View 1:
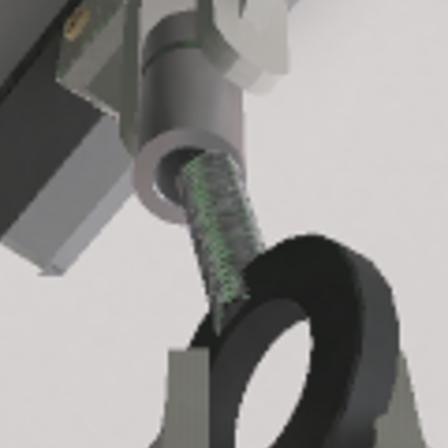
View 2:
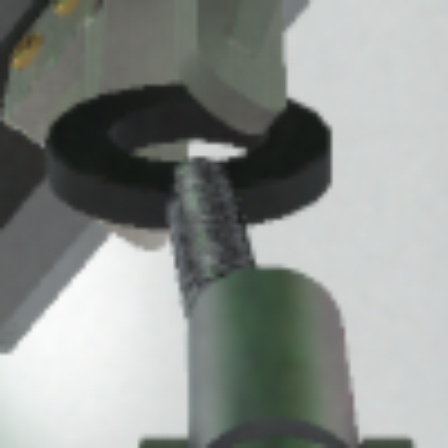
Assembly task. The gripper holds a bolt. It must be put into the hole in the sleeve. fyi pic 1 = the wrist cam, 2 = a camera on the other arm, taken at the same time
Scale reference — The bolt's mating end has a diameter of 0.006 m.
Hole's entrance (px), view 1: x=189, y=177
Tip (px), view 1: x=208, y=176
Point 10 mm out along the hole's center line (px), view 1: x=188, y=238
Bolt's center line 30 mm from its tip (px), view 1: x=273, y=396
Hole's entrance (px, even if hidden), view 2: x=265, y=332
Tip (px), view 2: x=226, y=312
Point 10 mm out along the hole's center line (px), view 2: x=259, y=251
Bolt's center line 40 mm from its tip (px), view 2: x=179, y=107
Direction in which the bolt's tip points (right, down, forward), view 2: [0.08, 0.23, -0.97]
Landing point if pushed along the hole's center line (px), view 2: x=227, y=336
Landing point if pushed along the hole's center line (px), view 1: x=208, y=160
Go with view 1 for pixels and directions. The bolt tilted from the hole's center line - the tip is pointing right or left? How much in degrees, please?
Left, 9.2 deg
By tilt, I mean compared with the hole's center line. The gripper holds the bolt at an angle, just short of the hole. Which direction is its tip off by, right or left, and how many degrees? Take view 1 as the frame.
Left, 9.2 degrees
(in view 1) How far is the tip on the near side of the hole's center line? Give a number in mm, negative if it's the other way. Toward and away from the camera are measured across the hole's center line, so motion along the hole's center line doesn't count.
1.9
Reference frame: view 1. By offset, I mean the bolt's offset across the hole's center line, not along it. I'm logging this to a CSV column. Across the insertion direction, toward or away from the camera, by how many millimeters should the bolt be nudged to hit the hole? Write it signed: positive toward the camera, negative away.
-1.9
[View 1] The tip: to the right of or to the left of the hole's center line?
Right
